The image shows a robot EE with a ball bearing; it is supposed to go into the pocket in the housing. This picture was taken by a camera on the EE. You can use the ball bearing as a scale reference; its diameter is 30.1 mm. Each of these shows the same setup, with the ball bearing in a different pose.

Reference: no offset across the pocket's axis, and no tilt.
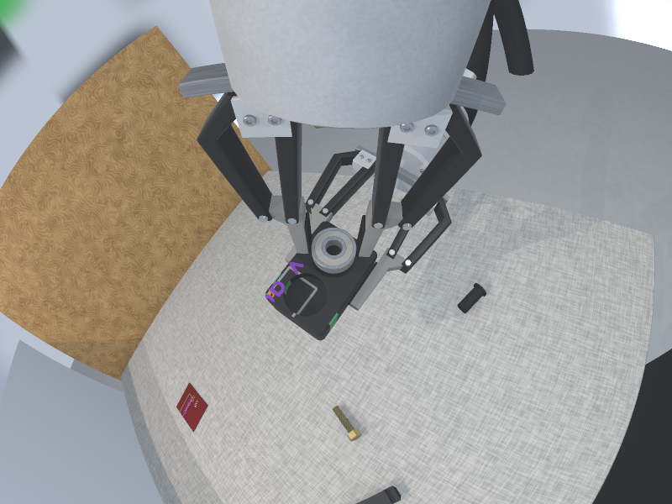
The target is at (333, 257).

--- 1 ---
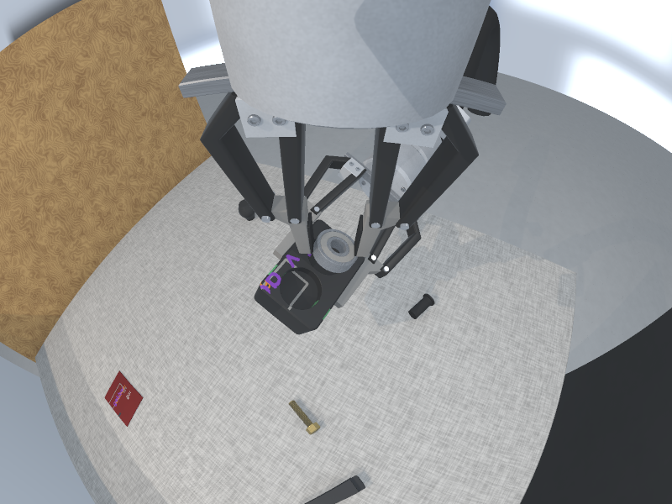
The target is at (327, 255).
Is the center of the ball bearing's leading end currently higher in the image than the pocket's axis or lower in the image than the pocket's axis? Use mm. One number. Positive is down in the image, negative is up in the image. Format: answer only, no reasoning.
5.9

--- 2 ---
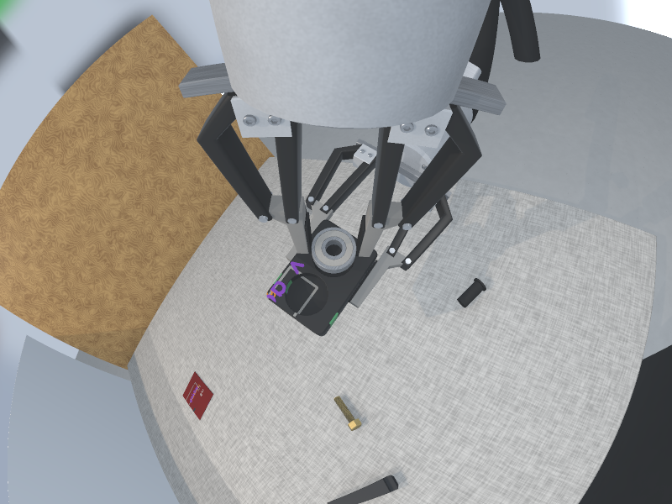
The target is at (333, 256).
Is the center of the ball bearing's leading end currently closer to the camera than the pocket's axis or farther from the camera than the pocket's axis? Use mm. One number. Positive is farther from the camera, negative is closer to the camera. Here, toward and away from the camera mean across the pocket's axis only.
0.1

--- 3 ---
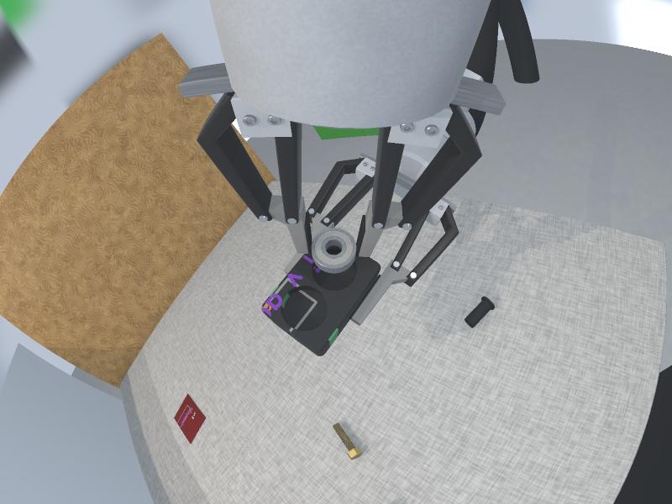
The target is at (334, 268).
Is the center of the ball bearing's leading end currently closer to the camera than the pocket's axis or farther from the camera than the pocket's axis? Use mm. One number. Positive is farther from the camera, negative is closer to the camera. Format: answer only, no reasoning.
11.2

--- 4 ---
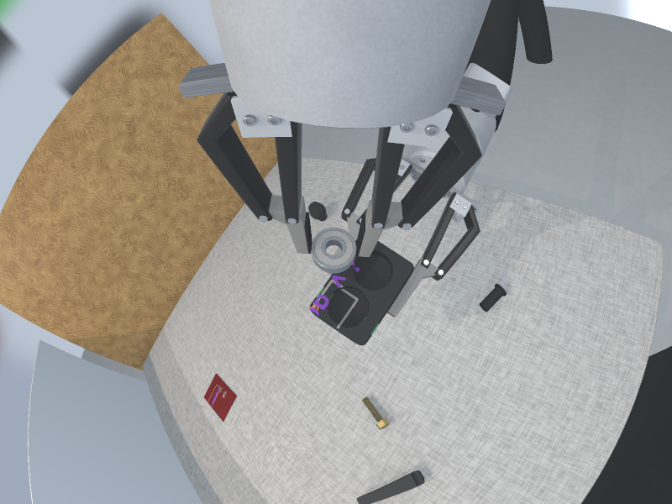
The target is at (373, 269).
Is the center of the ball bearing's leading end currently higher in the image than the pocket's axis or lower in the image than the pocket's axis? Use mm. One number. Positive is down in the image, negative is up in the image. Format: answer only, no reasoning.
-7.7

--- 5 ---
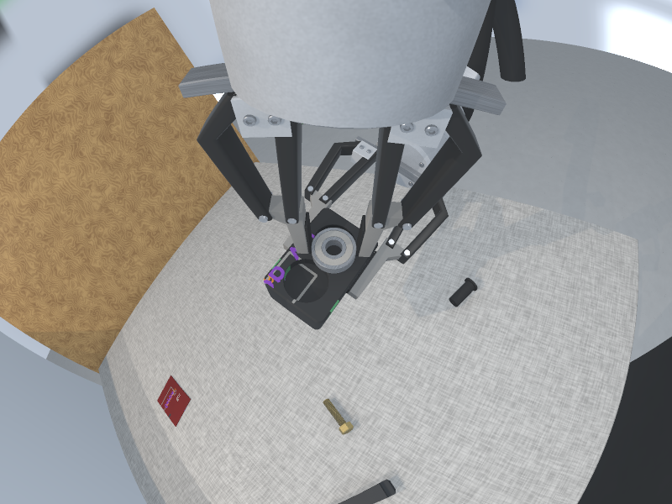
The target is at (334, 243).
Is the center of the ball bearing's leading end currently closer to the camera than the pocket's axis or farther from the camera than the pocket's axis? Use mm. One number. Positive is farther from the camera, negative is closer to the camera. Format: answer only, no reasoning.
-7.6

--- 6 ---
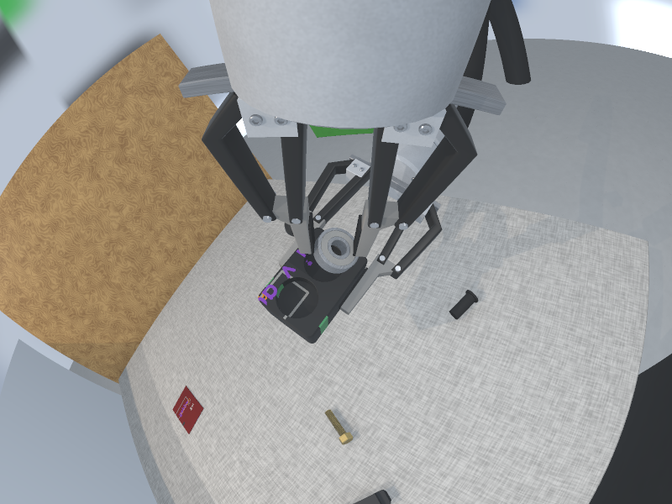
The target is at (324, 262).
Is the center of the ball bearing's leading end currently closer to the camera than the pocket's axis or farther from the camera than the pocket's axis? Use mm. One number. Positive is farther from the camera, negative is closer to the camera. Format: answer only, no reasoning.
0.3

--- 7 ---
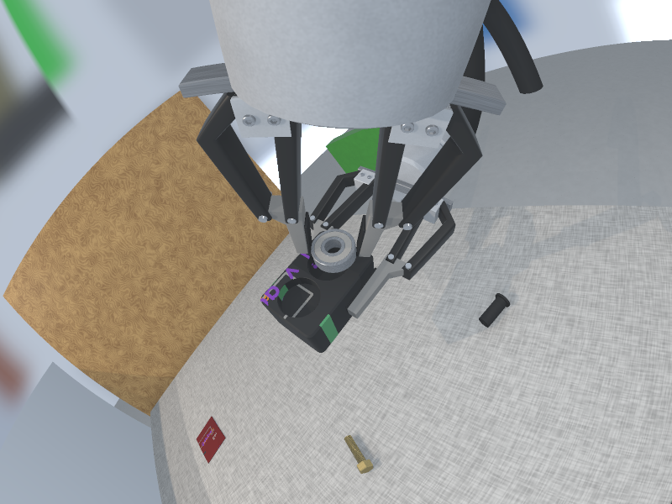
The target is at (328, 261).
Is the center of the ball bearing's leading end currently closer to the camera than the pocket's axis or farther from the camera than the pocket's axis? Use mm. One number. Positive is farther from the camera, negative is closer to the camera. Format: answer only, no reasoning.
-1.7
